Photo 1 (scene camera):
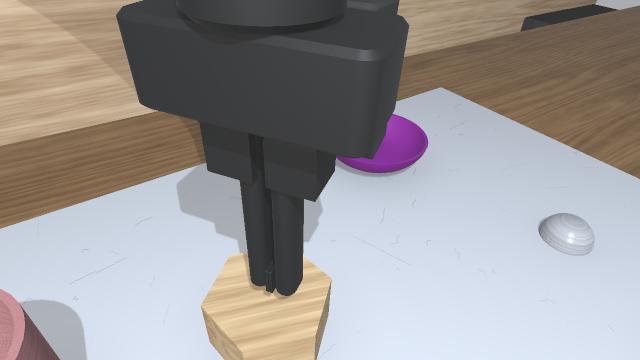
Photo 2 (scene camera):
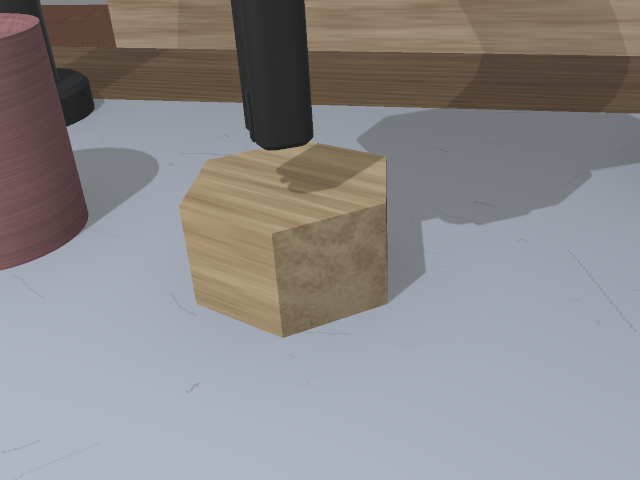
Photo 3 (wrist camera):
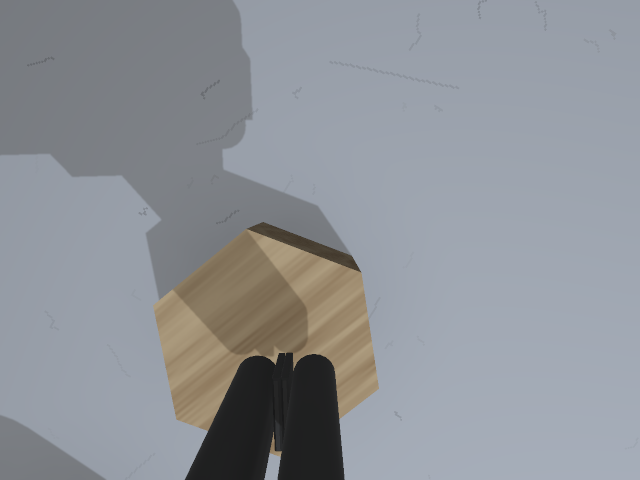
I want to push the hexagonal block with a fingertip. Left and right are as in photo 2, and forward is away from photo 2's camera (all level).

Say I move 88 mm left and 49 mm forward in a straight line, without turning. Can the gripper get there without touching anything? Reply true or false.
false
